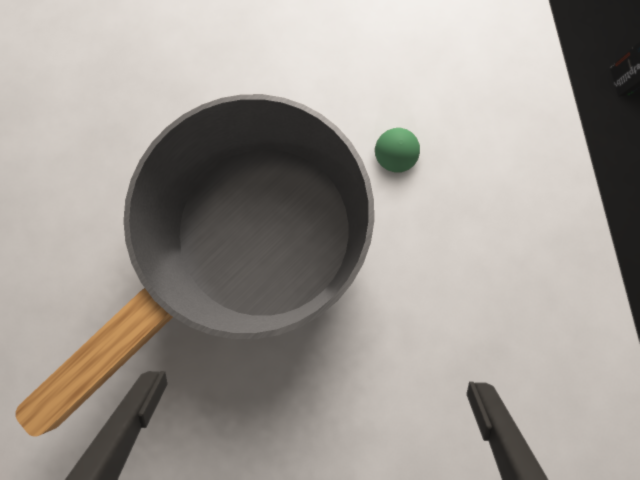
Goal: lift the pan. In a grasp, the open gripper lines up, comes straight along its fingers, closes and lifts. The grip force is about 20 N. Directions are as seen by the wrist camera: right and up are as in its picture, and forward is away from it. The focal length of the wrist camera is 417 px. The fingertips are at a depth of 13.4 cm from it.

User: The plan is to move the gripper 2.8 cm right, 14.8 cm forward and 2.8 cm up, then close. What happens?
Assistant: It swings in the fingers, since they grip too far from its center of mass.
